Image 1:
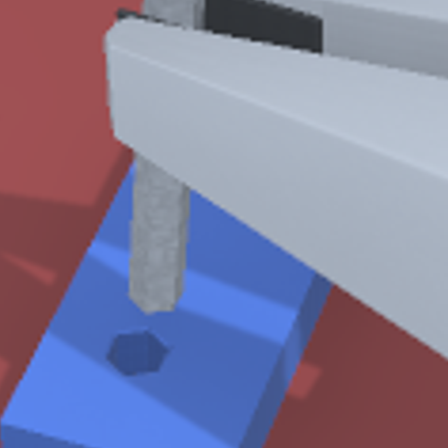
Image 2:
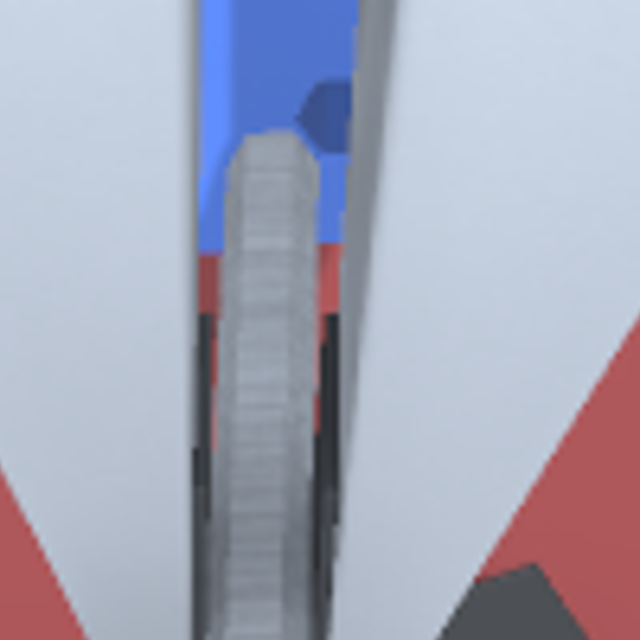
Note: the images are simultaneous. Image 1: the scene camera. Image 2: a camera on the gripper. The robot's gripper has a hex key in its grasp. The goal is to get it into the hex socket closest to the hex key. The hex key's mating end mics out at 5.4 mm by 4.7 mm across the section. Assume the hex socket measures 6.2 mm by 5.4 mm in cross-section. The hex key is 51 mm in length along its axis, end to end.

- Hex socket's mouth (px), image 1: x=137, y=351
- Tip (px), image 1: x=155, y=295
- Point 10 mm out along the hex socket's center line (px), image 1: x=134, y=280
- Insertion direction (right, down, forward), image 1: [0.06, 0.70, 0.71]
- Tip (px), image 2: x=272, y=162
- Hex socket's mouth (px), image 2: x=347, y=120
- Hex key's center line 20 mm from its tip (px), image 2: x=265, y=398
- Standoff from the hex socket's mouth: 3.5 mm
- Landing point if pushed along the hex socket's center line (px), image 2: x=273, y=121
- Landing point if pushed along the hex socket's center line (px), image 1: x=156, y=320

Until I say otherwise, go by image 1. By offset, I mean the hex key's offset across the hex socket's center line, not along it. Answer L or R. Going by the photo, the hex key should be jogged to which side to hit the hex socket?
L

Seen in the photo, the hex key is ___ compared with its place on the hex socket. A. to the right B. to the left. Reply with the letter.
A

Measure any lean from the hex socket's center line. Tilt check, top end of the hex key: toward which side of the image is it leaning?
Right

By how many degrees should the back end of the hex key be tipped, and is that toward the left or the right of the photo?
3°, toward the left.

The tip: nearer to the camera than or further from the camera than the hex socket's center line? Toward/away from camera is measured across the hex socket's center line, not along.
Further
